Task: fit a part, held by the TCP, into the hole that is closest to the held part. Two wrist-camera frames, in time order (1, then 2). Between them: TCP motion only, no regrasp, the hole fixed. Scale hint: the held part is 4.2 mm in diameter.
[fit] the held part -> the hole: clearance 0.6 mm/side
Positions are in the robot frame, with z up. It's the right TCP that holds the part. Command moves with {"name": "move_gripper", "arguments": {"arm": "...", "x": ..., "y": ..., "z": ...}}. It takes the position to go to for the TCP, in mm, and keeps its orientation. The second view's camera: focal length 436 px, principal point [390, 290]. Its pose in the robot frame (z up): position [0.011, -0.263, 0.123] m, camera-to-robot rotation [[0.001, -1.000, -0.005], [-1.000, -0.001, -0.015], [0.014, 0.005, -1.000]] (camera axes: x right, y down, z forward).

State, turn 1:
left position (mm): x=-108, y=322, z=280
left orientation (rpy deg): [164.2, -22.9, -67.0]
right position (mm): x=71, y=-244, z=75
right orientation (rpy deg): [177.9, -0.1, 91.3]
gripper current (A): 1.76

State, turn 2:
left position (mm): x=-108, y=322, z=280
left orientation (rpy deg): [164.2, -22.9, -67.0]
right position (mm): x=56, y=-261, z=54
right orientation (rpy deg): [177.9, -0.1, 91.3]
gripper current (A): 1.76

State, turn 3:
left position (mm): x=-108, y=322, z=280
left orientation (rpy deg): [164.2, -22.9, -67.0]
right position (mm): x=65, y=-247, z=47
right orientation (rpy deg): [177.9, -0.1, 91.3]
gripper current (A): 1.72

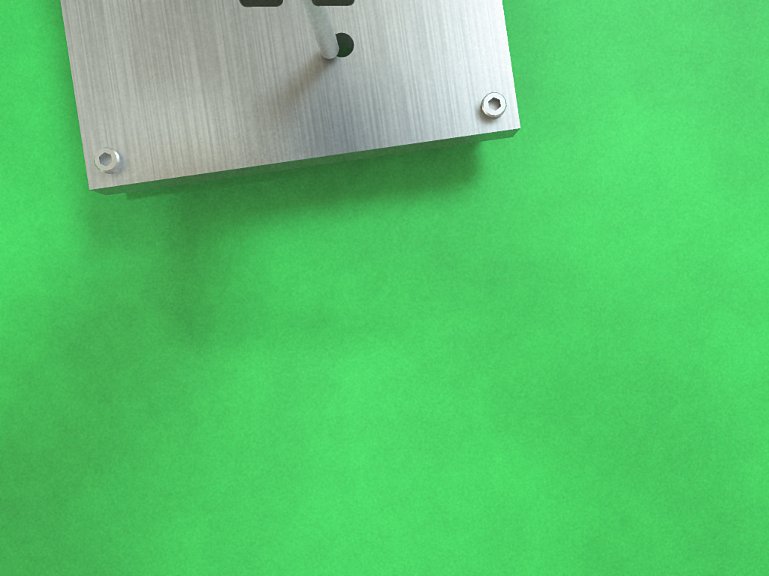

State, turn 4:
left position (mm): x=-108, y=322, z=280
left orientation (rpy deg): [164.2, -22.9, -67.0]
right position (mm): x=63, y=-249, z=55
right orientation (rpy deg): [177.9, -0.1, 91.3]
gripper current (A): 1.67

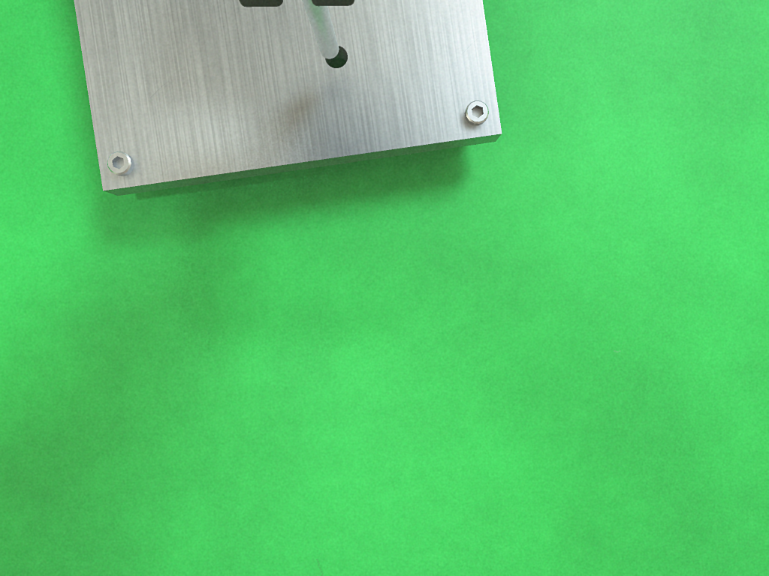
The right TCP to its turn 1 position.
{"name": "move_gripper", "arguments": {"arm": "right", "x": 71, "y": -244, "z": 75}}
